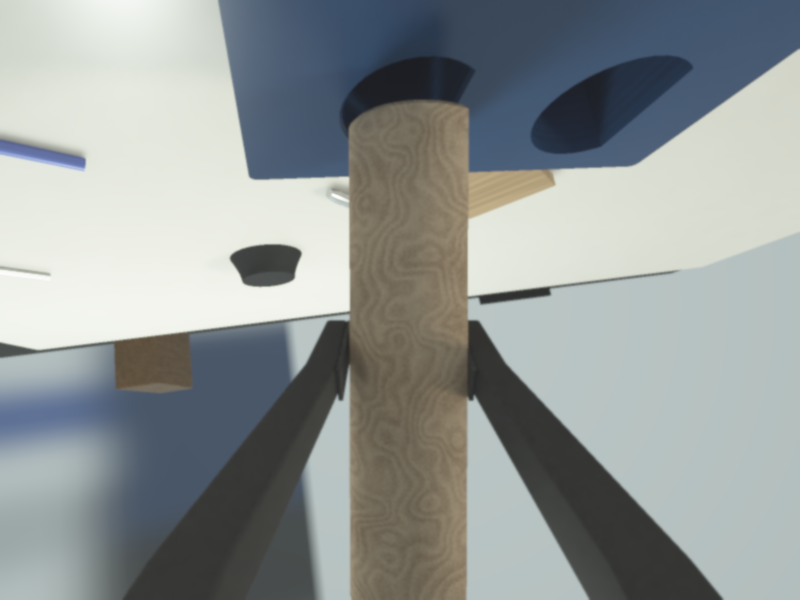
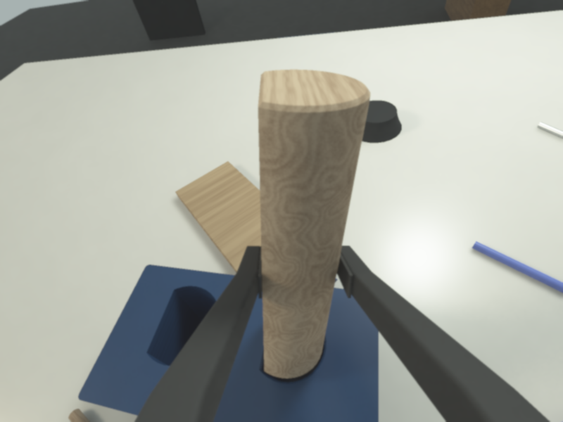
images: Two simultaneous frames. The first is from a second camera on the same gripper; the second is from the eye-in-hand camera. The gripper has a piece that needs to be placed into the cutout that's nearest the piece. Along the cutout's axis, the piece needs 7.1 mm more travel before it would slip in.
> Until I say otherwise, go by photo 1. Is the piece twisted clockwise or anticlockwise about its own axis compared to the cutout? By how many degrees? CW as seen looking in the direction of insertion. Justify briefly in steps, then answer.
Across its tip, its midline runs from (368, 128) to (469, 128)
Matched to the cutout, that would run from (369, 124) to (465, 133)
So it's rolled about 14° anticlockwise
So: 14° anticlockwise
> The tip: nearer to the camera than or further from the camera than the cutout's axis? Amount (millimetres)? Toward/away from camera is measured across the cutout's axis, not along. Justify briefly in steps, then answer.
Photo 1: tip at (418, 128), cutout at (412, 112)
Photo 2: tip at (285, 341), cutout at (288, 341)
Let g be the gap along the axis, d the offset away from photo 1's camera, and s the offset to the right in photo 1
s ≈ 1.0 mm
In photo 1 it looks 4.6 mm out along the axis: 0.83 g + 0.56 d = 4.6
In photo 2 it looks 0.3 mm out along the axis: 0.31 g + 0.94 d + 0.15 s = 0.3
Solving: g = 7.0 mm, d = -2.1 mm
So: 2.1 mm nearer
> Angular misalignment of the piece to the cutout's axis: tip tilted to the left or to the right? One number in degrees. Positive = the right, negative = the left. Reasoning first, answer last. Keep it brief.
Tip at (418, 128)
50 mm back along its center line: (418, 302)
If it were straight, that would be at (451, 295)
The difference has a component of 34.7 px to the left
At about 3.62 px/mm, that's 34.7 / 3.62 = 9.6 mm
Its tail end leans asin(9.6 / 50) = 11° that way, so its tip points to the right
So: 11
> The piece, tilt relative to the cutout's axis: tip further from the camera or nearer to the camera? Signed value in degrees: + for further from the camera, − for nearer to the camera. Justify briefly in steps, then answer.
If it were straight, the piece would be seen about 58° from end-on
It's seen about 70° from end-on
Its tail end leans 70 - 58 = 12° further from the camera, so its tip points nearer to the camera
So: -12
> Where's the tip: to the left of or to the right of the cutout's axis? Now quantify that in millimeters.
1.0 mm right
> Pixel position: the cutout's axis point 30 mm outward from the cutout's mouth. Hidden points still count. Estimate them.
(430, 205)
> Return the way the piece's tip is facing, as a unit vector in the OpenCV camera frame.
[0.00, -1.00, -0.02]
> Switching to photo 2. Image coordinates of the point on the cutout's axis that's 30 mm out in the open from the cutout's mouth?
(281, 322)
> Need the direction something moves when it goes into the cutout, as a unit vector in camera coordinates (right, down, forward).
[0.15, 0.63, 0.76]
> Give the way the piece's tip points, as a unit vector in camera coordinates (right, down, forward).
[-0.01, 0.80, 0.60]
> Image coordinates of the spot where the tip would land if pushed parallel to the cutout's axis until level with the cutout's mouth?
(287, 345)
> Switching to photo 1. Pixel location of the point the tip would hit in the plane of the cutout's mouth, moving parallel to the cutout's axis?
(414, 107)
